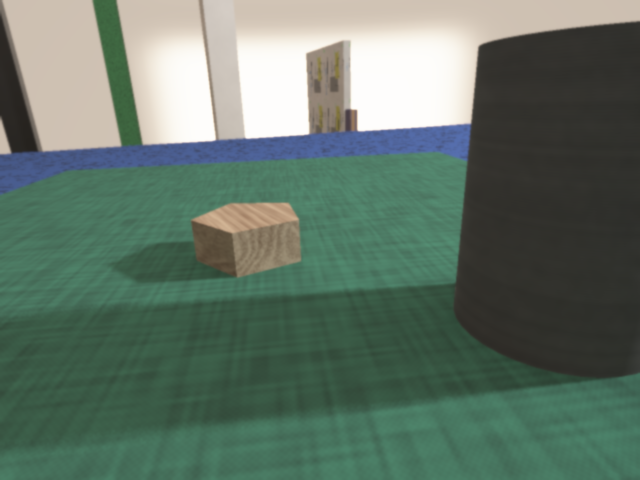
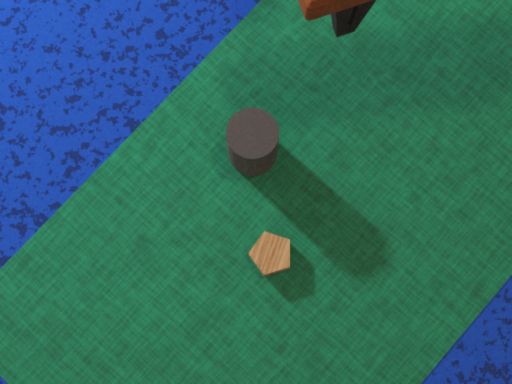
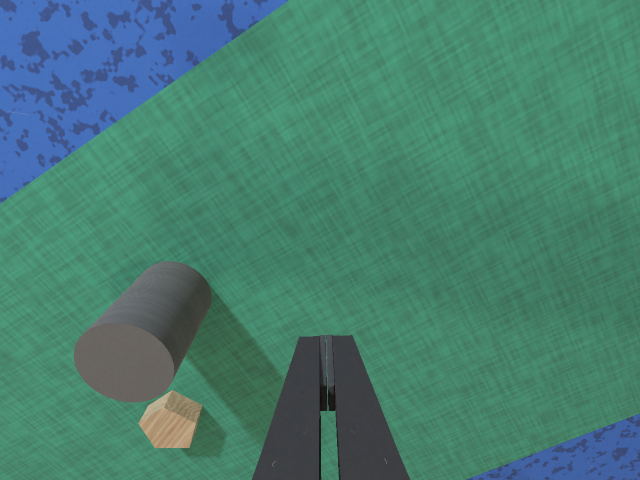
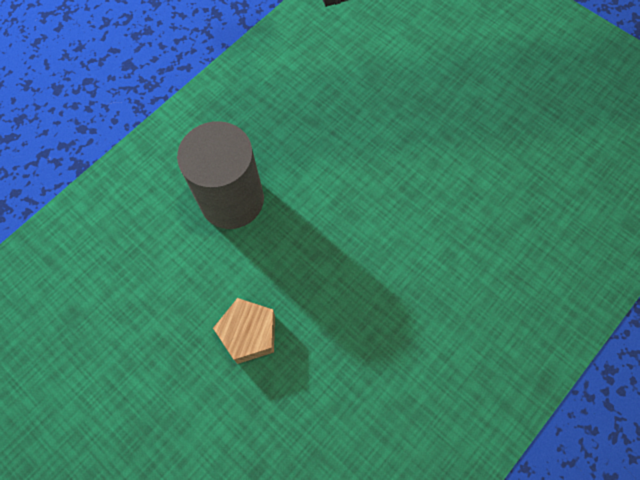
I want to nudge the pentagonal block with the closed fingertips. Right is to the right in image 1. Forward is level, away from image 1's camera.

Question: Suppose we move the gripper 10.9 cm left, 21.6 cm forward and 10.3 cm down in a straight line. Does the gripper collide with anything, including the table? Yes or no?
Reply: No
